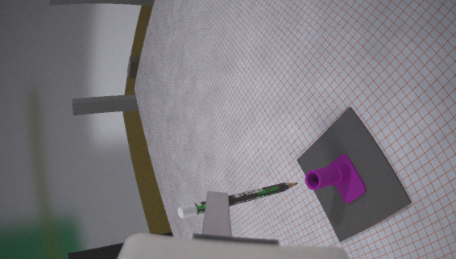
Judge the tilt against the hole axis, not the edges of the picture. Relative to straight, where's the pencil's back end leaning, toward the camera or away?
It's leaning toward the camera.
